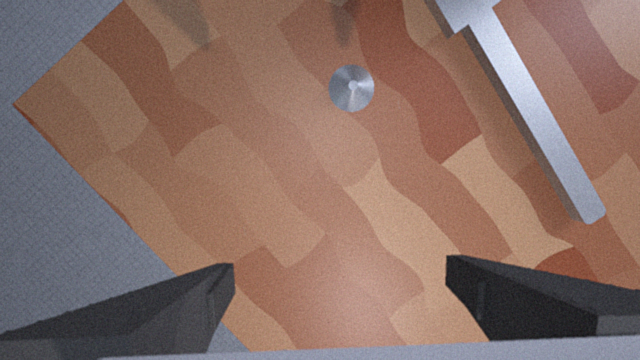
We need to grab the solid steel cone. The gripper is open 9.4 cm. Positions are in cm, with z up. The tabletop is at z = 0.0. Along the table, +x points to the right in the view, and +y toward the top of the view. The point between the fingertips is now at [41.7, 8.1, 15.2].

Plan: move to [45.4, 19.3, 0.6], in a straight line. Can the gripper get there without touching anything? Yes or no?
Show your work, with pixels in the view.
Path of the gripper's tip: [340, 273] to [365, 86]
Height above the table: 15.2 cm to 0.6 cm
Nothing is in the way.
Answer: Yes
